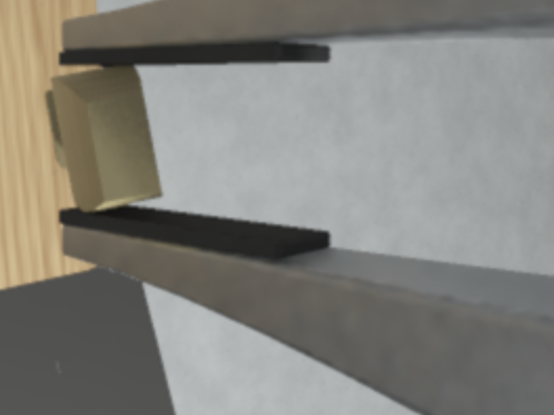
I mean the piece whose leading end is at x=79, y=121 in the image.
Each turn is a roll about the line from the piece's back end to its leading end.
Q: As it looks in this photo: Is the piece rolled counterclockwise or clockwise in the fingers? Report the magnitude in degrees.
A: Counterclockwise, 11°
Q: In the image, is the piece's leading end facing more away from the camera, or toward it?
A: Away
